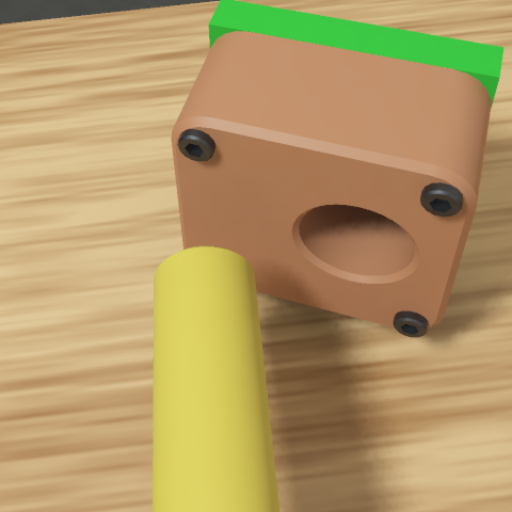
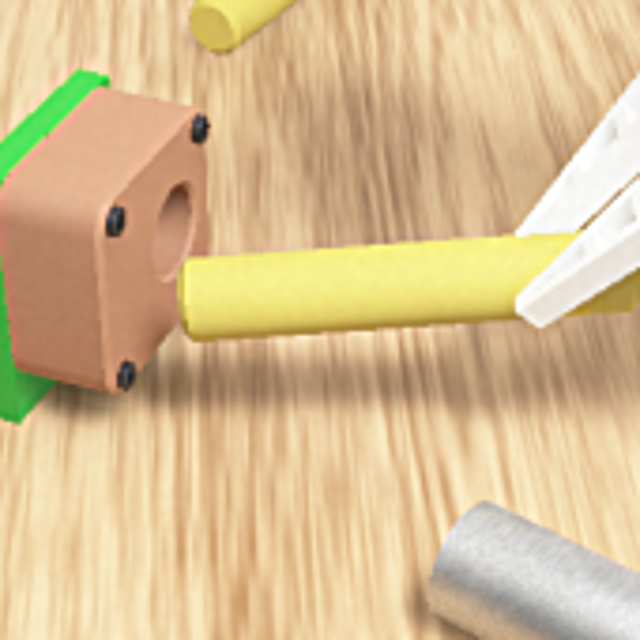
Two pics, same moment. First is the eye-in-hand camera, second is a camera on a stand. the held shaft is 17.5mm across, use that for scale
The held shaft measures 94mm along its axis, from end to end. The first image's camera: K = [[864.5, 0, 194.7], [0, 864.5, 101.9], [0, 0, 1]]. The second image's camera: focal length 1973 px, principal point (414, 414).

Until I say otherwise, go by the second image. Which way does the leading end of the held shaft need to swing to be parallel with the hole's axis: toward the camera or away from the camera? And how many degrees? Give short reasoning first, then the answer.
If it were straight, the held shaft would be seen about 68° from end-on
It's seen about 82° from end-on
Its back end leans 82 - 68 = 14° away from the camera, so its leading end points toward the camera
=> Away, 14 degrees

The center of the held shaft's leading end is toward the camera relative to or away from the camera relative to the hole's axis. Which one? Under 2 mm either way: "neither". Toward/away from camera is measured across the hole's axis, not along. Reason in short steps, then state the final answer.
The second image: leading end at (182, 301), hole at (175, 231)
The first image: leading end at (203, 272), hole at (354, 245)
Let g be the gap along the axis, d the offset away from the second image's camera, and s the offset downward in the second image
s ≈ 14.1 mm
In the second image it looks 4.5 mm out along the axis: 0.93 g + 0.38 d - 0.01 s = 4.5
In the first image it looks -23.7 mm across the axis (right is positive): 0.84 d - 0.54 s = -23.7
Solving: g = 12.8 mm, d = -19.2 mm
=> Toward

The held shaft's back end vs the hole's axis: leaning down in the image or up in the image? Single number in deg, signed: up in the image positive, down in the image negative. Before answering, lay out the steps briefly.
Leading end at (182, 301)
50 mm back along its center line: (423, 284)
If it were straight, that would be at (409, 355)
The difference has a component of 72.2 px up in the image
At about 4.91 px/mm, that's 72.2 / 4.91 = 14.7 mm
Its back end leans asin(14.7 / 50) = 17° that way, so its leading end points down in the image
=> 17
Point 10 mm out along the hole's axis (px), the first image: (342, 293)
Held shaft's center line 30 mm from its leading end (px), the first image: (212, 433)
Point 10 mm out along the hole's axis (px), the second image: (217, 241)
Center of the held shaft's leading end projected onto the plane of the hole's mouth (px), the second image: (126, 288)
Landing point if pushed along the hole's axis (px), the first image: (225, 214)
